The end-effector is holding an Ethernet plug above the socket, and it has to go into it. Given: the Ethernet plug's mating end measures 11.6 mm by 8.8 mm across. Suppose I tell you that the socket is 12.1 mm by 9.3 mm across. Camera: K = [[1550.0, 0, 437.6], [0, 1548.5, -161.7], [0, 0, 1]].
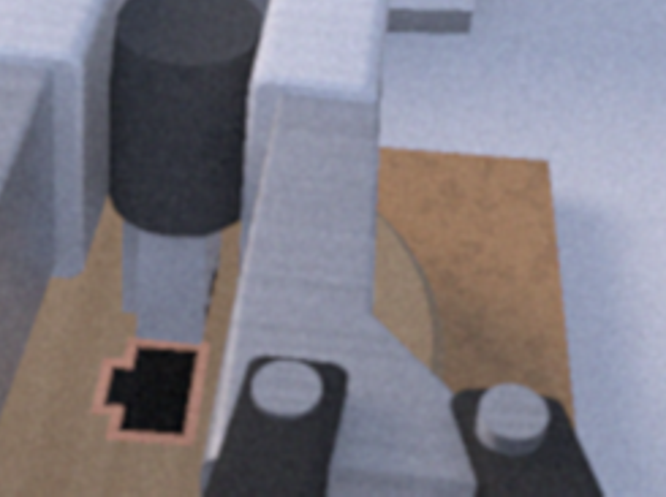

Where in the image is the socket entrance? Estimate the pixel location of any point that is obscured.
(159, 389)
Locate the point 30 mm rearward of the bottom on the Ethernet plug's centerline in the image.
(187, 71)
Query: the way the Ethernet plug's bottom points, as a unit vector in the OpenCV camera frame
[-0.10, 0.88, 0.47]
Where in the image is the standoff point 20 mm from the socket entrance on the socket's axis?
(163, 255)
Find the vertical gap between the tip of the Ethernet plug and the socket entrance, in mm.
16 mm
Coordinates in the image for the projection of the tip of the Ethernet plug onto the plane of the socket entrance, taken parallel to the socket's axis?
(175, 410)
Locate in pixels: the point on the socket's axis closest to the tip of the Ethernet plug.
(162, 280)
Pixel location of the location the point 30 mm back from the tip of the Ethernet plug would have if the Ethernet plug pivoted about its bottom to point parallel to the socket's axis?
(187, 71)
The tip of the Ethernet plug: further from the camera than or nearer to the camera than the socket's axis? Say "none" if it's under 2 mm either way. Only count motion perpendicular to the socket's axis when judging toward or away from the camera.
nearer
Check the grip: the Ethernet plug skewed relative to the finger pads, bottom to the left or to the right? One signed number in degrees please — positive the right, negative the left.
0
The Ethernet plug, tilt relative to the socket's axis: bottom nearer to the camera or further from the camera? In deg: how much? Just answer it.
0 degrees
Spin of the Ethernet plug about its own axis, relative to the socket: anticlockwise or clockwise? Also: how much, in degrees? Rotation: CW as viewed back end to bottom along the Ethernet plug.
clockwise, 3 degrees
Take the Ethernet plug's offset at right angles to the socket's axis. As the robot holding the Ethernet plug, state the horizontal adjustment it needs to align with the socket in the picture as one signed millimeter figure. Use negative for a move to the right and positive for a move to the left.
+2 mm
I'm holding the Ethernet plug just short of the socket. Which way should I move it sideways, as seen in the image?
Left.
